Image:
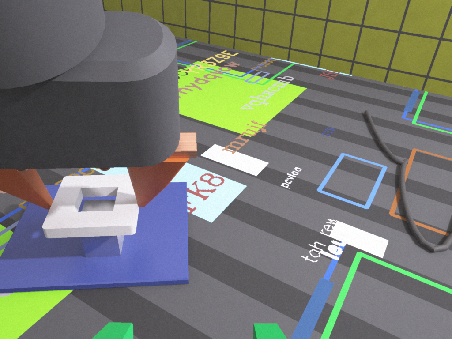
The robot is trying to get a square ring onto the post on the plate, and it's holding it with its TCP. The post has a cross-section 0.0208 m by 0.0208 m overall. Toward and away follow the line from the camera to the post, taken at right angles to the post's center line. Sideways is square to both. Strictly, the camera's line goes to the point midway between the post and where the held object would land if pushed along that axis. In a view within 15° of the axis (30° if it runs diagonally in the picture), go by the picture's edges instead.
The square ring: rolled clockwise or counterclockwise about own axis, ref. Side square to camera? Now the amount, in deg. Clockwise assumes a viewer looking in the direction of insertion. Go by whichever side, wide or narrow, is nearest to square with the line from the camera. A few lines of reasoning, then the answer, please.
Across its bottom, its midline runs from (56,209) to (139,206)
Square to the camera, that would run from (55,217) to (138,199)
So it's rolled about 17° clockwise
Final answer: 17° clockwise
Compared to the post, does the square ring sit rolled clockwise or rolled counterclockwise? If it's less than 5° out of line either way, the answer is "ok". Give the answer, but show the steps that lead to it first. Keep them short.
Across its bottom, its midline runs from (56,209) to (139,206)
Matched to the post, that would run from (56,209) to (139,206)
So it's rolled about 0°
Final answer: ok
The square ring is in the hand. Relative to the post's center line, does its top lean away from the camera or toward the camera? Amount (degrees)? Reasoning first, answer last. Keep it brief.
Bottom at (98,208)
10 mm back along its center line: (95,194)
If it were straight, that would be at (95,194)
The difference has a component of 0.0 px away from the camera
At about 1.04 px/mm, that's 0.0 / 1.04 = 0.0 mm
Its top leans asin(0.0 / 10) = 0° that way
Final answer: 0°
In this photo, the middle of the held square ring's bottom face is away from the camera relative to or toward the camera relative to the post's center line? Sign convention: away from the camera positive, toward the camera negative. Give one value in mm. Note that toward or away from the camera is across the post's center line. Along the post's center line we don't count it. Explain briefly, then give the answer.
Bottom at (98,208), post at (99,210)
Gap along the axis ≈ 2.5 mm
Pushed straight on, it lands at (98,211)
Its miss has a component of 0.4 px toward the camera
Scale that way ≈ 1.06 px/mm
Offset = 0.4 / 1.06 = 0.4 mm
Final answer: -0.4
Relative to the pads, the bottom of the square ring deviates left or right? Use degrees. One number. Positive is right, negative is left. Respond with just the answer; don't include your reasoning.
1
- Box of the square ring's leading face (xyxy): [44, 183, 142, 238]
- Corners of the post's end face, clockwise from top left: (85,200), (119,199), (114,222), (77,223)
